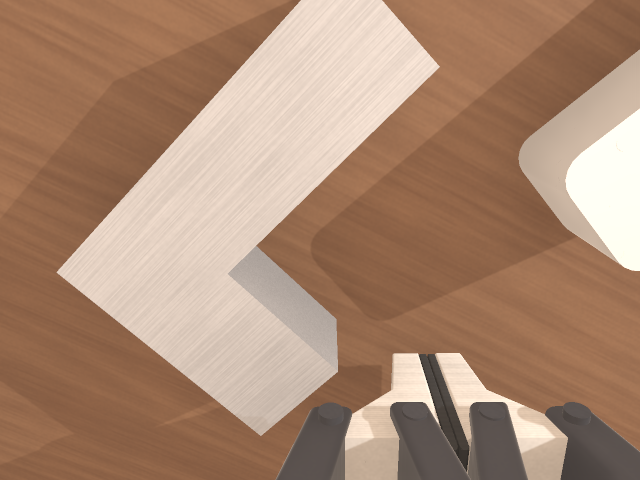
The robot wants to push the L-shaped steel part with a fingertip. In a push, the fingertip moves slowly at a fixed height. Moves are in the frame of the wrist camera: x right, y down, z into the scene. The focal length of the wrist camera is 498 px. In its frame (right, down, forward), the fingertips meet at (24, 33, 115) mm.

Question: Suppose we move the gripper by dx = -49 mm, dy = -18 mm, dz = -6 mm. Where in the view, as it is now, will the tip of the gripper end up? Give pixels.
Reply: (208, 305)

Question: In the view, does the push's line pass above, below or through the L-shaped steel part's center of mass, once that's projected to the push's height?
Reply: Below it

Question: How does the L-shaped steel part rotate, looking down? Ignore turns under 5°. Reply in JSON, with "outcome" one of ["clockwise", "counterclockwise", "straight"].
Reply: {"outcome": "clockwise"}
